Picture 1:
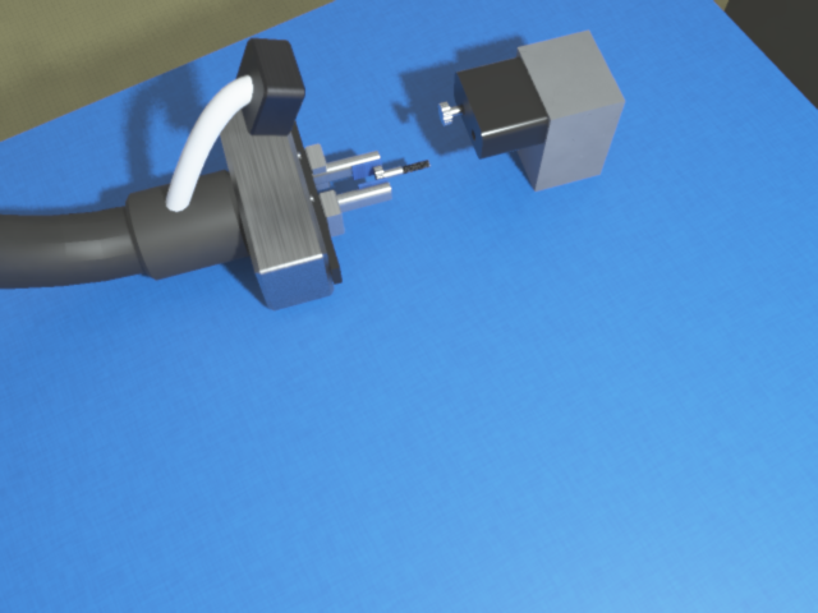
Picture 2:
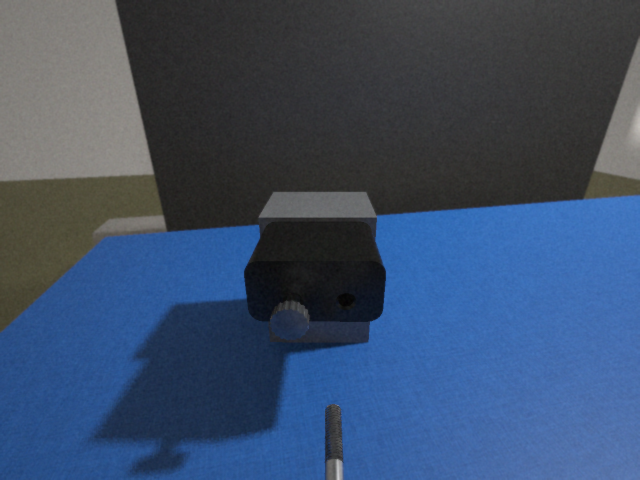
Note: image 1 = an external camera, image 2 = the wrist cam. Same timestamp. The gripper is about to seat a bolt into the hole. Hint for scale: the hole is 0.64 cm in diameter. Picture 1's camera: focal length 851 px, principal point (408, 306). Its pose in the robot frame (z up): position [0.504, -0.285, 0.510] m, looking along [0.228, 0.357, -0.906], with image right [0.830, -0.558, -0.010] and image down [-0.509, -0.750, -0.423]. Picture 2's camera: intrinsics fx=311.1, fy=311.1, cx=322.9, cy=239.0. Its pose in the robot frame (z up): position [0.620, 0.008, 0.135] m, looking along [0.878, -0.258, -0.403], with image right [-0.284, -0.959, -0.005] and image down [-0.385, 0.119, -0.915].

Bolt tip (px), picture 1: (428, 163)
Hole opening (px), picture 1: (473, 135)
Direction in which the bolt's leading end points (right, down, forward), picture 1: [0.96, -0.27, 0.11]
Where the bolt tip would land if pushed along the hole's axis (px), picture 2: (331, 352)
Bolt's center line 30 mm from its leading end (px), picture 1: (386, 174)
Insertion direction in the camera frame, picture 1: [0.96, -0.27, 0.11]

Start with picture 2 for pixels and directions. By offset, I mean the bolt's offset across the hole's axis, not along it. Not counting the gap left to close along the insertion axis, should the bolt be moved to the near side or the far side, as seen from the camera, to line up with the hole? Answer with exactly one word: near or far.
near

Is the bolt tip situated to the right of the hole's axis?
No
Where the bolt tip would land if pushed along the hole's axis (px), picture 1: (468, 153)
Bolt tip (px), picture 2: (333, 409)
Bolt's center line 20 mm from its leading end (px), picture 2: (334, 468)
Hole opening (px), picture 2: (346, 301)
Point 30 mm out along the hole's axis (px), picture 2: (351, 356)
